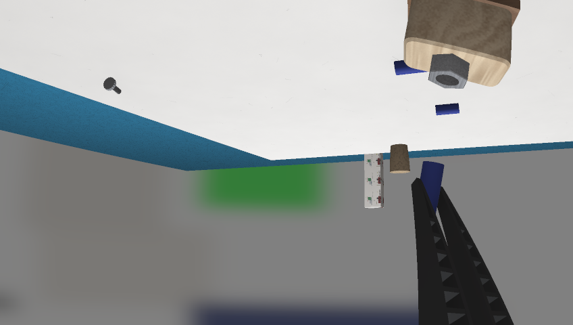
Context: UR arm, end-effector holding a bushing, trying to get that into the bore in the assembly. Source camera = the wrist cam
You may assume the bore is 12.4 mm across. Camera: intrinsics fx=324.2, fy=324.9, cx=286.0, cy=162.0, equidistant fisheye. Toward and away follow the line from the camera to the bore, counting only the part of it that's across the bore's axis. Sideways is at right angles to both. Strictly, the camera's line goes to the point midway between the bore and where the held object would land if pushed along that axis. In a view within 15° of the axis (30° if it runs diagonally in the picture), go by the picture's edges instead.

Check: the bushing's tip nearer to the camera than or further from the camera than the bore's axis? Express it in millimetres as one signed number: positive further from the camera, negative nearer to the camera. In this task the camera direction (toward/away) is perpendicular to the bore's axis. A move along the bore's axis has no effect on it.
3.2
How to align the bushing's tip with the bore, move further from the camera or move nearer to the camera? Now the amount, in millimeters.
nearer, 3.2 mm
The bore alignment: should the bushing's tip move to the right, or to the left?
left
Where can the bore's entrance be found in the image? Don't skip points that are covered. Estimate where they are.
[447, 80]
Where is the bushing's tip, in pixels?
[433, 163]
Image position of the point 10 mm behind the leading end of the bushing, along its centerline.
[430, 183]
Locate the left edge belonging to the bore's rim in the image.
[435, 77]
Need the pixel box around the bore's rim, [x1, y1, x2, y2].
[435, 74, 458, 85]
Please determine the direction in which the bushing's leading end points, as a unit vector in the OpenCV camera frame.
[0.20, -0.98, 0.05]
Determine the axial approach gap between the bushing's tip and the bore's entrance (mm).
42.5 mm
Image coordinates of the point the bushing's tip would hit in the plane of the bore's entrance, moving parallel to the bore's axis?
[449, 83]
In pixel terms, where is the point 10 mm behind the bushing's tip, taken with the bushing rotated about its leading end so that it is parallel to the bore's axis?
[428, 183]
